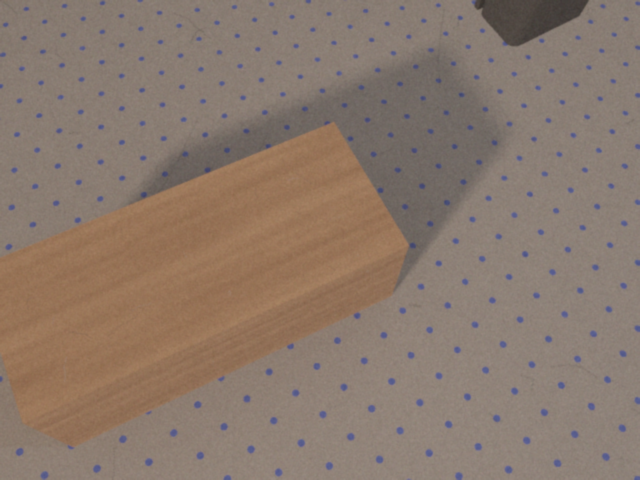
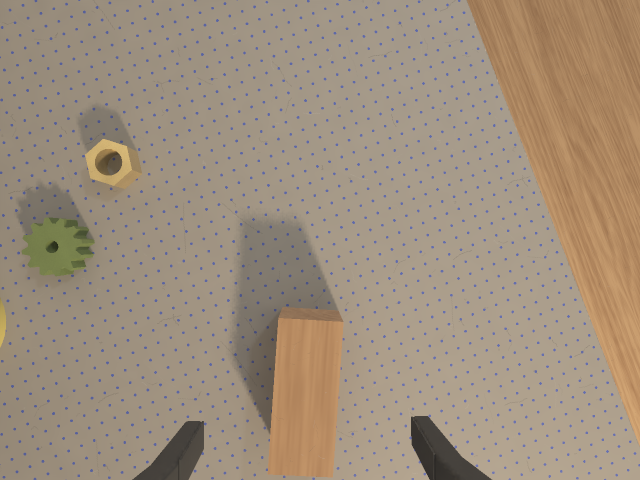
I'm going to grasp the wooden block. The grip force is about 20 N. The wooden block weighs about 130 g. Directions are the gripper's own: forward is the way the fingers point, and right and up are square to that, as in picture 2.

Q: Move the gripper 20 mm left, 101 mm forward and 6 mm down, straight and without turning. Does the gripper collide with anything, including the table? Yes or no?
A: No
